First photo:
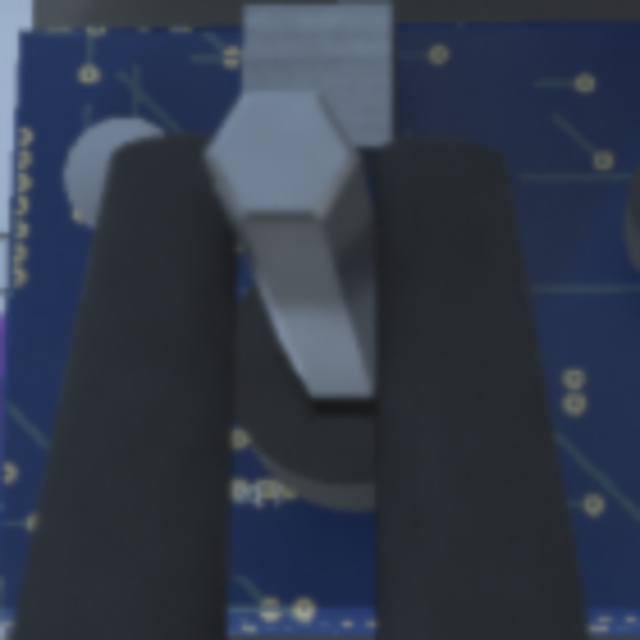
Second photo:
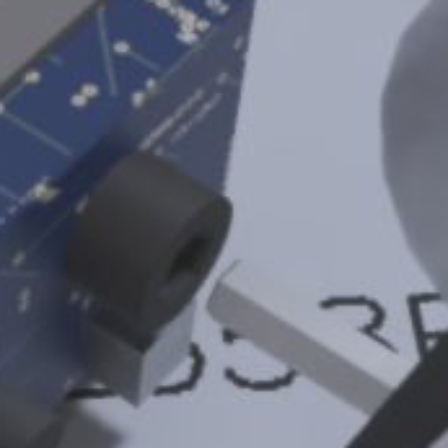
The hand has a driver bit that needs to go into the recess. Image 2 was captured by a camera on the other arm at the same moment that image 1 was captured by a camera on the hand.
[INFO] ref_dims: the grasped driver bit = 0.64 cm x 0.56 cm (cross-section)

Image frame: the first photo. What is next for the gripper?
It's lined up and straight, so guide it straight in.

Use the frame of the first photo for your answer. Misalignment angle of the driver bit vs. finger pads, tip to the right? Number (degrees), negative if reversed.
5
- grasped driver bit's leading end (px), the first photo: (342, 344)
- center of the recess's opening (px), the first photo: (348, 359)
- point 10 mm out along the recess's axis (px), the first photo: (335, 319)
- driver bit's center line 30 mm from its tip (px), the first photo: (295, 197)
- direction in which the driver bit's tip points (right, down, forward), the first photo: [0.07, 0.32, 0.94]
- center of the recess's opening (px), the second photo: (187, 265)
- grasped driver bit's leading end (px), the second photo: (223, 287)
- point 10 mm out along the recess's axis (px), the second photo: (278, 321)
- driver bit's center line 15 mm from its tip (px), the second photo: (363, 374)
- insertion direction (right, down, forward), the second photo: [-0.78, -0.54, 0.30]
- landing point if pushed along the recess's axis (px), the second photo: (187, 264)
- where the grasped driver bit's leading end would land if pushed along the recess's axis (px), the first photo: (347, 360)
